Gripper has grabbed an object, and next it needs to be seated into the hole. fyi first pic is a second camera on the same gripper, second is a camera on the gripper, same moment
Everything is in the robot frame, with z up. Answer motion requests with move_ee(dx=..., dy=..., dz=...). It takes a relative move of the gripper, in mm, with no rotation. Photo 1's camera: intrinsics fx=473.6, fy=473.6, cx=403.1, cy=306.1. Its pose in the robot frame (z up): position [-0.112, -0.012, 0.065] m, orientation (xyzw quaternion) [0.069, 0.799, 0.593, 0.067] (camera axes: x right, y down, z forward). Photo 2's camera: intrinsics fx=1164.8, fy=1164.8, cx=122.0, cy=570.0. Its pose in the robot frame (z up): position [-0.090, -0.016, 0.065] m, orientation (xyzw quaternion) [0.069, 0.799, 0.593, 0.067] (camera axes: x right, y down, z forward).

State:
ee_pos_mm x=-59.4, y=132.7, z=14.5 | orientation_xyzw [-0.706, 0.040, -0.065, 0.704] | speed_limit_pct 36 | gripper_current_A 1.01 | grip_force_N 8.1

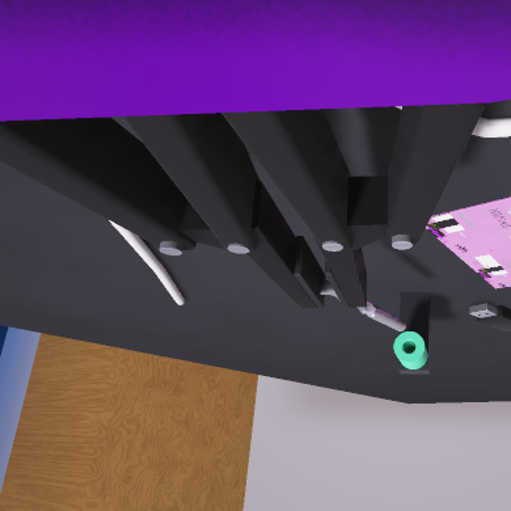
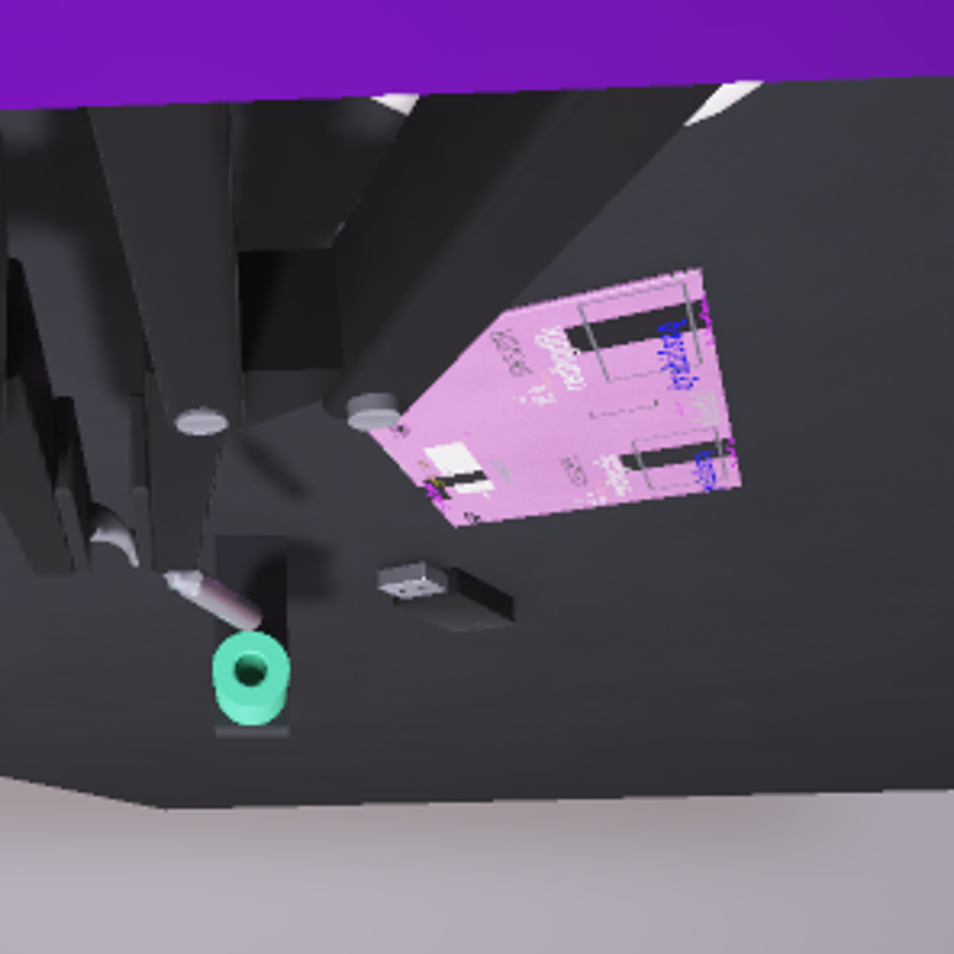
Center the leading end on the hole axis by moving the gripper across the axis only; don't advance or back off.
move_ee(dx=0.0, dy=0.0, dz=2.1)
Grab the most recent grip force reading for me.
8.1 N
